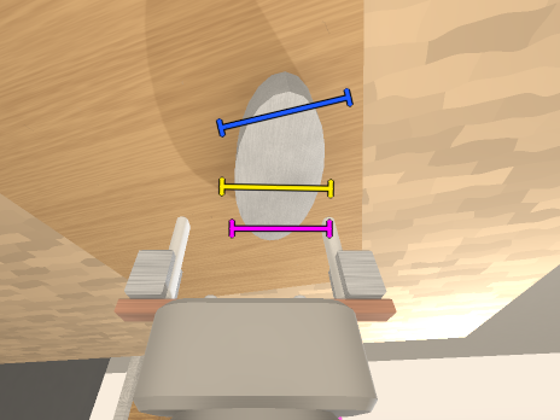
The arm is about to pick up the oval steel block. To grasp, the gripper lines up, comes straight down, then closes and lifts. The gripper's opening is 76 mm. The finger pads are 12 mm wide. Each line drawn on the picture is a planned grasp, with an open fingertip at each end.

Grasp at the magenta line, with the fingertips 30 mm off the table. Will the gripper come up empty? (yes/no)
yes
